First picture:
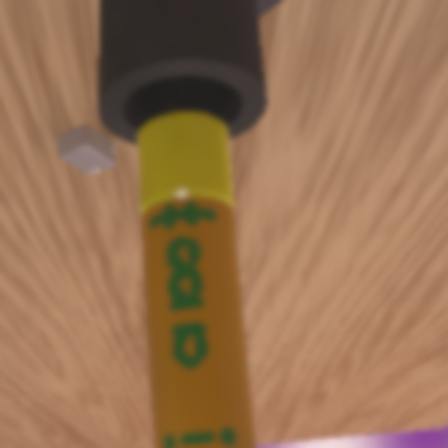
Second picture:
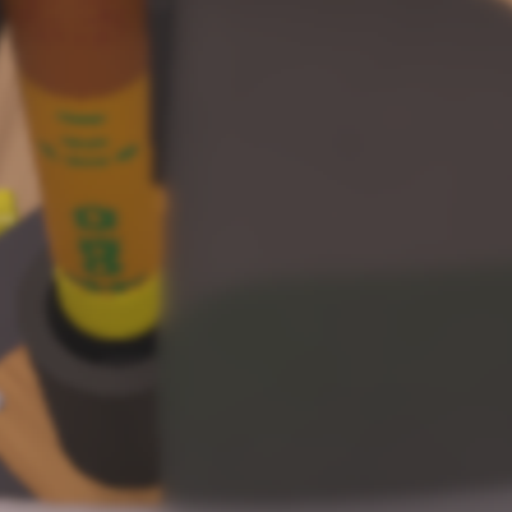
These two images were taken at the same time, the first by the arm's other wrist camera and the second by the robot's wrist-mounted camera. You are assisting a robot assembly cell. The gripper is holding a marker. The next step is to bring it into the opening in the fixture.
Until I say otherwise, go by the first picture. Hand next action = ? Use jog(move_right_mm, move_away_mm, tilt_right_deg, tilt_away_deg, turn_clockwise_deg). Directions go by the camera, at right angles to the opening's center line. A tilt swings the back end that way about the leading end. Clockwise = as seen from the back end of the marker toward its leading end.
jog(0.3, -0.3, 0, 0, 0)
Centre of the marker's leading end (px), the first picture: (182, 131)
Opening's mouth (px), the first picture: (183, 109)
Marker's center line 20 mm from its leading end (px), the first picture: (189, 253)
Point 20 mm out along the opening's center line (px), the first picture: (190, 227)
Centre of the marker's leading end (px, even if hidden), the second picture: (115, 293)
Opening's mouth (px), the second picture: (114, 305)
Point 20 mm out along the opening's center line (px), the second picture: (105, 242)
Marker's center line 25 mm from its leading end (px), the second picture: (104, 206)
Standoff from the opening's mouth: 3.9 mm
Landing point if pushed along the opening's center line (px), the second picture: (117, 304)
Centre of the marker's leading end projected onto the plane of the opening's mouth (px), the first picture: (181, 110)
